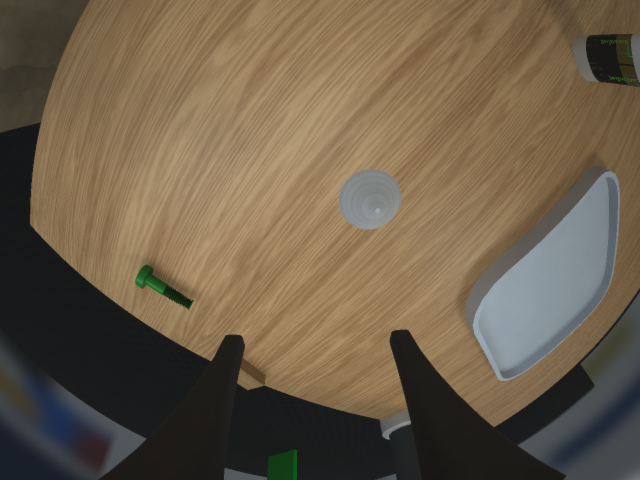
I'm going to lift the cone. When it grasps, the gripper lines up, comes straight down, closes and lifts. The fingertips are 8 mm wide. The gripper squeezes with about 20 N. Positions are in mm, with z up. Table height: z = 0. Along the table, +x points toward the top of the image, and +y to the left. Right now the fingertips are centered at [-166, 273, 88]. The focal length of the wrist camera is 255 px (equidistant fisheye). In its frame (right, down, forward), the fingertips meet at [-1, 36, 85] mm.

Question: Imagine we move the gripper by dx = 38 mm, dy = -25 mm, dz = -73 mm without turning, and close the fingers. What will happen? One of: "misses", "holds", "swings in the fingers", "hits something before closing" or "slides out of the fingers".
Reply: misses

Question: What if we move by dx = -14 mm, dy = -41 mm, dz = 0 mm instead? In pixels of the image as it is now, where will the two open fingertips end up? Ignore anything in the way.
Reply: [355, 362] and [470, 345]

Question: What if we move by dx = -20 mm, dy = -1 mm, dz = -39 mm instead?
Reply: [267, 308] and [368, 305]

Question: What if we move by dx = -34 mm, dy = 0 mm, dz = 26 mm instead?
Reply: [252, 439] and [386, 435]

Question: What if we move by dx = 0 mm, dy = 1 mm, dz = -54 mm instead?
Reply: [263, 262] and [363, 259]

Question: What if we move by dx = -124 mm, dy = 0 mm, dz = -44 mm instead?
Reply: [284, 395] and [349, 393]

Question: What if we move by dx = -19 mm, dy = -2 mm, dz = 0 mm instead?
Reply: [256, 370] and [385, 365]

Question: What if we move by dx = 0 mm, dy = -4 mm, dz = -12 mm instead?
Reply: [258, 318] and [392, 314]

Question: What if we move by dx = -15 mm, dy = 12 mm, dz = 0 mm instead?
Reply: [222, 362] and [353, 363]
